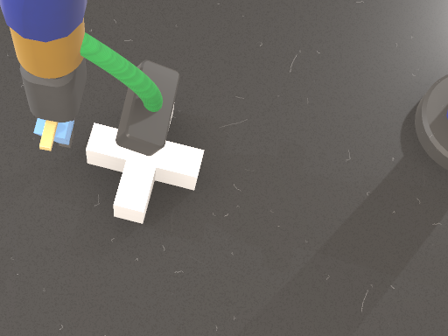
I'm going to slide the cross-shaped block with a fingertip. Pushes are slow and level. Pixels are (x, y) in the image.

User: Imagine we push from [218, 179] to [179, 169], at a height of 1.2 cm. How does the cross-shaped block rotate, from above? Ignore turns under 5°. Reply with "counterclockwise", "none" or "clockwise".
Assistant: none

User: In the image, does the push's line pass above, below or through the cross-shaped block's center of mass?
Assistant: Through it

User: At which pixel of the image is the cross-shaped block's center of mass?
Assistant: [144, 156]

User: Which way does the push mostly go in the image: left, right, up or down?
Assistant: left
